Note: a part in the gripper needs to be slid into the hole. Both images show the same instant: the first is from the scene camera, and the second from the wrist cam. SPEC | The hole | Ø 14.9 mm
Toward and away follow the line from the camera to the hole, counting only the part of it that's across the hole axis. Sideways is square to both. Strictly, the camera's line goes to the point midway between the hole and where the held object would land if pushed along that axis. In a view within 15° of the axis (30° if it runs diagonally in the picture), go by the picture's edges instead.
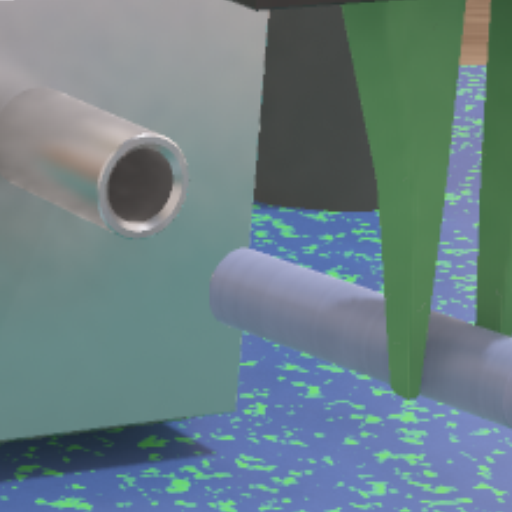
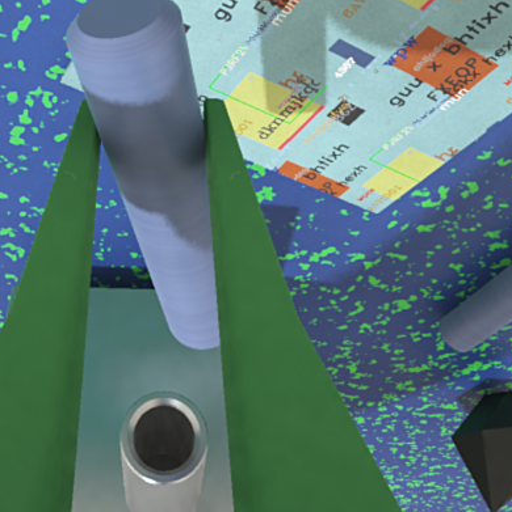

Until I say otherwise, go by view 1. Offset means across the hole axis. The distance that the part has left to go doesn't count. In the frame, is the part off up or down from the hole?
down
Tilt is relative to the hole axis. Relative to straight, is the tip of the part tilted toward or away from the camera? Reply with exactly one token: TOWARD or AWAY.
TOWARD
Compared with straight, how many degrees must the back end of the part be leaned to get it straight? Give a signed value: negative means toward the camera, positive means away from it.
-10.2°
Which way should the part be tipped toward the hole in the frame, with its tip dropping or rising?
rising
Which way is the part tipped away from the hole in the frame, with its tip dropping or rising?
dropping
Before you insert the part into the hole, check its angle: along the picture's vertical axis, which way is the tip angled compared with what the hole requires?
Down
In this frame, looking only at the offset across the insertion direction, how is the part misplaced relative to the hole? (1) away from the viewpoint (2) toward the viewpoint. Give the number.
2
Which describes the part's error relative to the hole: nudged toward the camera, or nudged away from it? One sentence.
It's nudged toward the camera.
